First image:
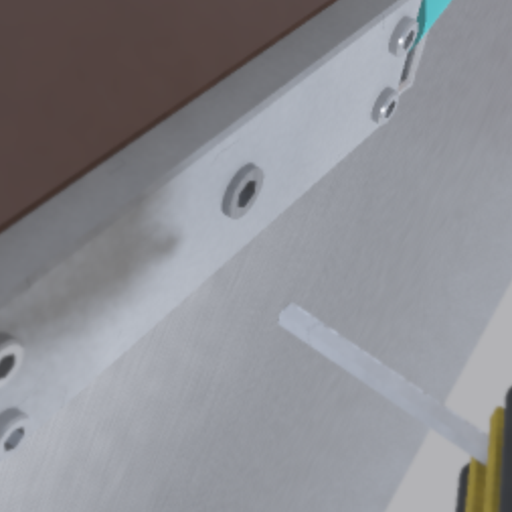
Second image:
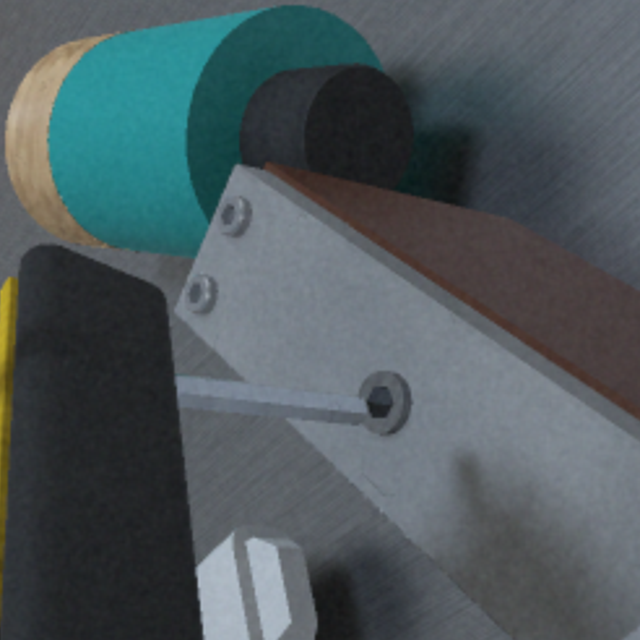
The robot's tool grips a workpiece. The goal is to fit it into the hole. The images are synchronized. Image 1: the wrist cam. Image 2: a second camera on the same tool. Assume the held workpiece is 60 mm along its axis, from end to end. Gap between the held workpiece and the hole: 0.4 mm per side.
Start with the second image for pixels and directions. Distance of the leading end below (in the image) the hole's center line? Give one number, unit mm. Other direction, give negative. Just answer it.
1.2
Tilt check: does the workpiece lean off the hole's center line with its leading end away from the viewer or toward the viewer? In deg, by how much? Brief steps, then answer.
Leading end at [356, 410]
20 mm back along its center line: [192, 391]
If it were straight, that would be at [185, 386]
The difference has a component of 6.7 px toward the viewer
At about 6.77 px/mm, that's 6.7 / 6.77 = 1.0 mm
Its tail end leans asin(1.0 / 20) = 3° that way, so its leading end points away from the viewer
Answer: Away, 3°
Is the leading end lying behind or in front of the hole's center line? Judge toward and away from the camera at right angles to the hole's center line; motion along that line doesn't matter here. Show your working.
The second image: leading end at [356, 410], hole at [379, 402]
The first image: leading end at [285, 312], hole at [246, 193]
Let g be the gap along the axis, d the offset away from the second image's camera, and s the offset downward in the second image
s ≈ 1.2 mm
In the second image it looks 1.9 mm out along the axis: 0.72 g + 0.7 d = 1.9
In the first image it looks 9.1 mm across the axis (down is positive): -0.95 d - 0.33 s = 9.1
Solving: g = 12.4 mm, d = -10.0 mm
Answer: In front
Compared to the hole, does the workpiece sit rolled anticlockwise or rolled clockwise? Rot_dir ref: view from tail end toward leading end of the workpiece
Clockwise
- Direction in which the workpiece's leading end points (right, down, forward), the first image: [-0.82, -0.56, 0.15]
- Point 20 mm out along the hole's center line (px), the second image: [229, 380]
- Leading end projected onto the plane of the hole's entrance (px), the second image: [452, 424]
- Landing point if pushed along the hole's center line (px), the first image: [194, 256]
